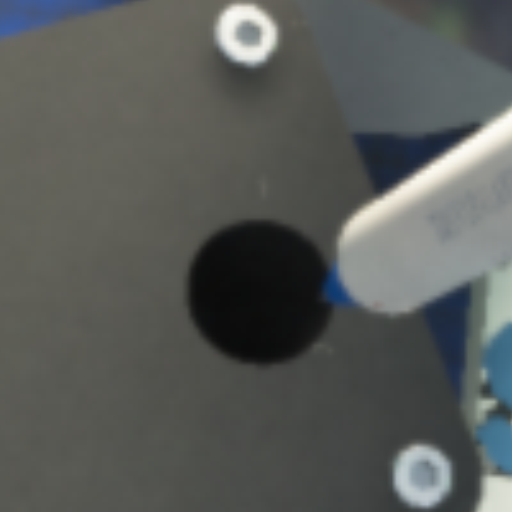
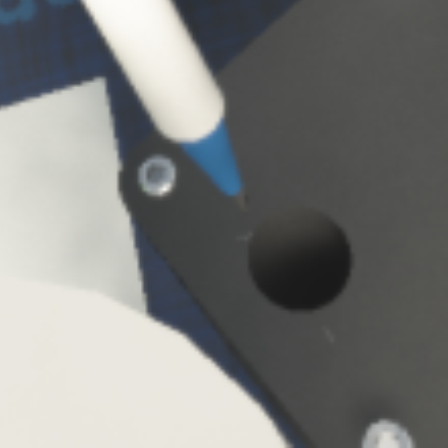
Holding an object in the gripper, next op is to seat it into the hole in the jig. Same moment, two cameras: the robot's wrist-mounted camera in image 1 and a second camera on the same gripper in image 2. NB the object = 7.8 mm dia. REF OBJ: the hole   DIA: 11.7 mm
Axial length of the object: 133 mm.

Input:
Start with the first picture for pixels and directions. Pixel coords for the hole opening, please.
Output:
(261, 292)
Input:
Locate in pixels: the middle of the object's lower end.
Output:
(325, 297)
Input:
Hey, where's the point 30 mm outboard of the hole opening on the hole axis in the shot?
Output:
(375, 194)
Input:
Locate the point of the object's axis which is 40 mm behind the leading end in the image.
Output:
(483, 204)
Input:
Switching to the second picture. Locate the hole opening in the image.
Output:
(299, 257)
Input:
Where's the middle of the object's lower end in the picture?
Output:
(245, 209)
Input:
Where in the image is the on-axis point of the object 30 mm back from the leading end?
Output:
(149, 39)
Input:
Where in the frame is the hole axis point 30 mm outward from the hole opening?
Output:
(207, 115)
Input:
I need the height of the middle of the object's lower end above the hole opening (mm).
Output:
8 mm
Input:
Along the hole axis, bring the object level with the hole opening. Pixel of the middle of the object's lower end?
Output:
(269, 246)
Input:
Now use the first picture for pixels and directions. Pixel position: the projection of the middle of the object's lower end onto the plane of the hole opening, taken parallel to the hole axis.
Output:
(294, 321)
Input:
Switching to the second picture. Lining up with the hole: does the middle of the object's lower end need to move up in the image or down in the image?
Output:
down
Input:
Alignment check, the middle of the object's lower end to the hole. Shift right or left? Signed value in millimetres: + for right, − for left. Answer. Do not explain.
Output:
+3
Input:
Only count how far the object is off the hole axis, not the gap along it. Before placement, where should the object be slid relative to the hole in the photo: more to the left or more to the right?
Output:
It should be slid more to the right.
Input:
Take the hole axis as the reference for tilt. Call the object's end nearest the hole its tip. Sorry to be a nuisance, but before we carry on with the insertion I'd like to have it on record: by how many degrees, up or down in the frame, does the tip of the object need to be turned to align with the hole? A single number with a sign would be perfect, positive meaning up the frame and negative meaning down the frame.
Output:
+4.6°
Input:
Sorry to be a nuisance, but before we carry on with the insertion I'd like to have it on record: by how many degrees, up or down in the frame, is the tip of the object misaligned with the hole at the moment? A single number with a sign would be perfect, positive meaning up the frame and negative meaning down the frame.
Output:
-4.6°
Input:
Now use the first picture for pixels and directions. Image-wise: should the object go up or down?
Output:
Up
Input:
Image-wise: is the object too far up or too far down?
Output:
Too far down
